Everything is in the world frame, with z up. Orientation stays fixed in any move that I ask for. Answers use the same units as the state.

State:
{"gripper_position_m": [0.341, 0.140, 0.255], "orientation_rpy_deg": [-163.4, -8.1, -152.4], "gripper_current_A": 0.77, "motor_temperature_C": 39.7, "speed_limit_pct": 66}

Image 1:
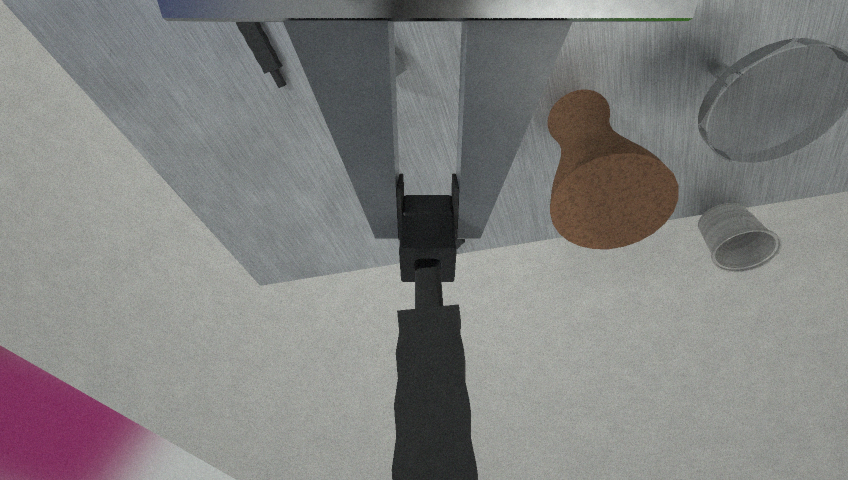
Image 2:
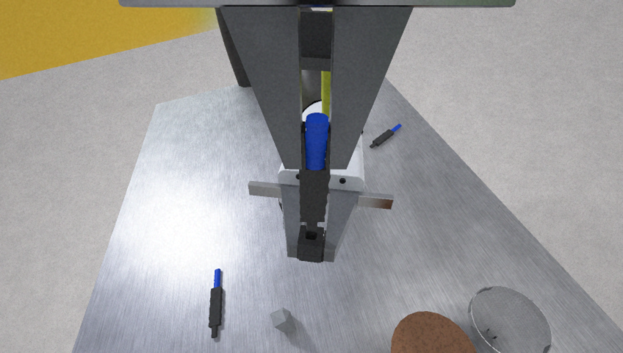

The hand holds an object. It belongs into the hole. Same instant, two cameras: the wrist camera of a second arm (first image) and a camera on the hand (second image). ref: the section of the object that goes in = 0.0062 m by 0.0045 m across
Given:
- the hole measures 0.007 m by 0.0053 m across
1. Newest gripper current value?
0.77 A
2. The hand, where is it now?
[0.341, 0.140, 0.255]
